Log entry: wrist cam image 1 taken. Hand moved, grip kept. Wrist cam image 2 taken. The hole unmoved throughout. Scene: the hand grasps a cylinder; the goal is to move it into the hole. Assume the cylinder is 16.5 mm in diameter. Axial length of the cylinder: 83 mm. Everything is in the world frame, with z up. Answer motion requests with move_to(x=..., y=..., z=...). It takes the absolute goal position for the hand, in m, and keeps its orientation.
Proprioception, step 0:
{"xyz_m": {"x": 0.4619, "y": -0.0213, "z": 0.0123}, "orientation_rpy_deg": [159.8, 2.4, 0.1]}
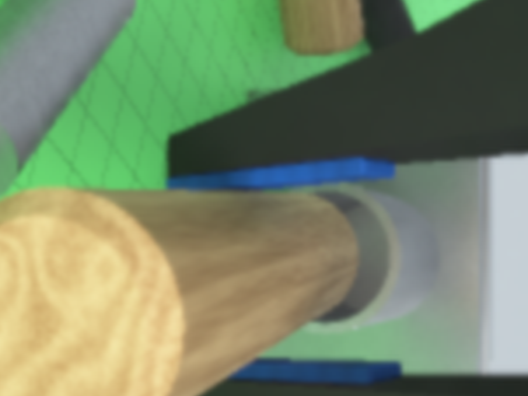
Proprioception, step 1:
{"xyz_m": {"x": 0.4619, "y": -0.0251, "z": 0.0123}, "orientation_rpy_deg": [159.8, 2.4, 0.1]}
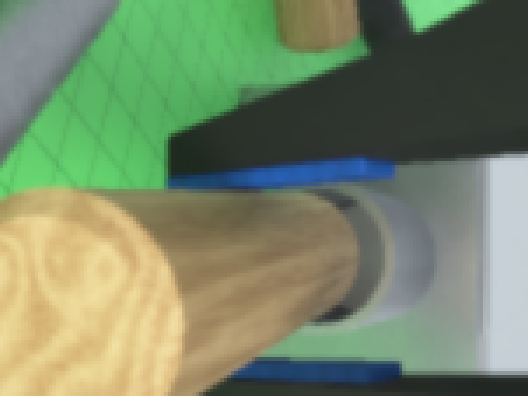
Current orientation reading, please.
[159.8, 2.4, 0.1]
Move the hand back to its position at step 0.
move_to(x=0.4619, y=-0.0213, z=0.0123)
